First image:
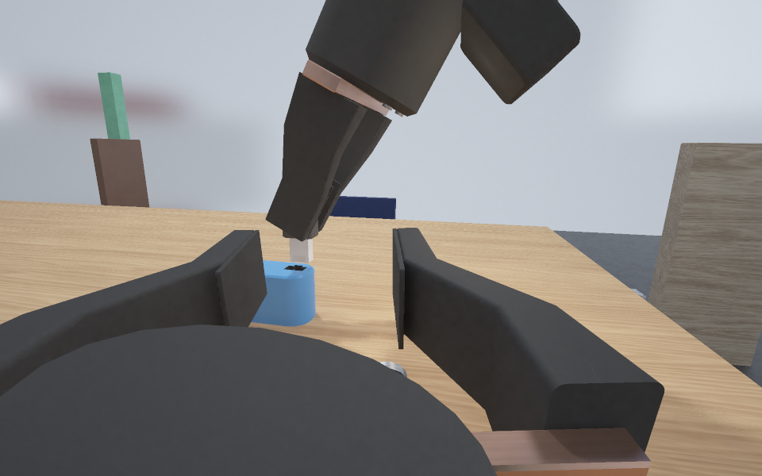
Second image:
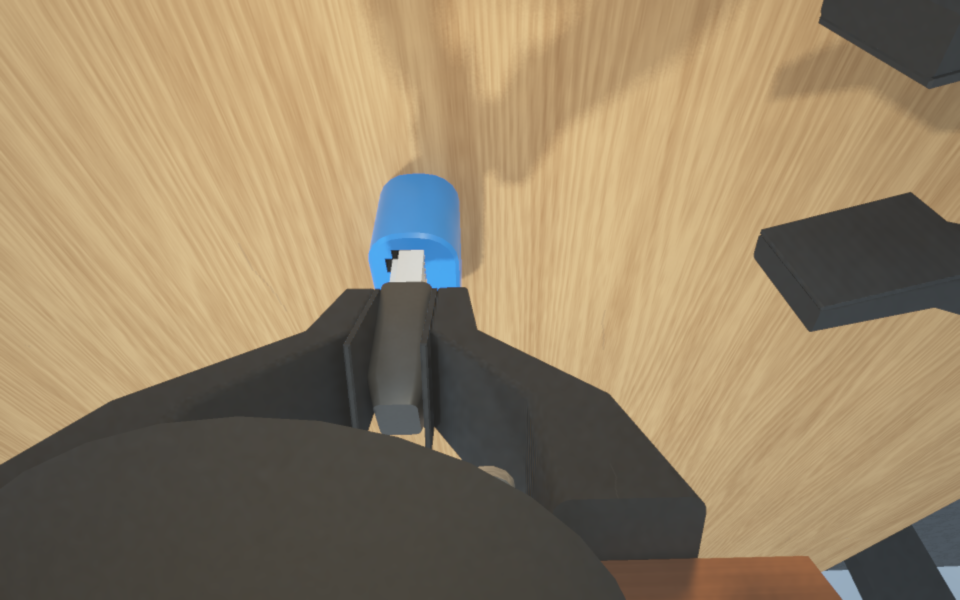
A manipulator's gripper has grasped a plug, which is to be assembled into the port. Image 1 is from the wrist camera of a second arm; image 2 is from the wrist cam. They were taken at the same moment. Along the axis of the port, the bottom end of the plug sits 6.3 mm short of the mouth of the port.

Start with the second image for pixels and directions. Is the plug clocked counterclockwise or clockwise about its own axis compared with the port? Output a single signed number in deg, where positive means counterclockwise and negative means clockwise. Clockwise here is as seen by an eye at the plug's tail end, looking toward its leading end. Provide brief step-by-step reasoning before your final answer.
Across its leading end, its midline runs from [397, 265] to [429, 264]
Matched to the port, that would run from [397, 265] to [429, 264]
So it's rolled about 0°
Final answer: 0
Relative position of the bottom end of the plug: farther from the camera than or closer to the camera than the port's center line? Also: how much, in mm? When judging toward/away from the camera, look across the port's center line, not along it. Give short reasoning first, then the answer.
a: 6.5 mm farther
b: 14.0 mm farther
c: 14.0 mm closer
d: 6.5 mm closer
The second image: leading end at [413, 265], port at [405, 265]
The first image: leading end at [301, 260], port at [295, 268]
Let g be the gap along the axis, d the offset away from the second image's camera, and s the offset to the right in the second image
s ≈ 2.3 mm
In the second image it looks -0.3 mm out along the axis: 0.69 g + 0.72 d - 0.01 s = -0.3
In the first image it looks 3.9 mm across the axis (right is positive): -0.81 d - 0.59 s = 3.9
Solving: g = 6.4 mm, d = -6.5 mm
Final answer: d
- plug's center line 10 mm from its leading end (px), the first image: [301, 244]
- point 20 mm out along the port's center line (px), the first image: [293, 236]
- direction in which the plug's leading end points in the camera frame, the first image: [-0.02, 0.97, 0.24]
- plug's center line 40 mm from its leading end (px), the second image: [401, 387]
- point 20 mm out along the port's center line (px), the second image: [399, 316]
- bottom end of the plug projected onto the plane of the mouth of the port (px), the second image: [415, 250]
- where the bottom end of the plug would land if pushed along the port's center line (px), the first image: [302, 270]
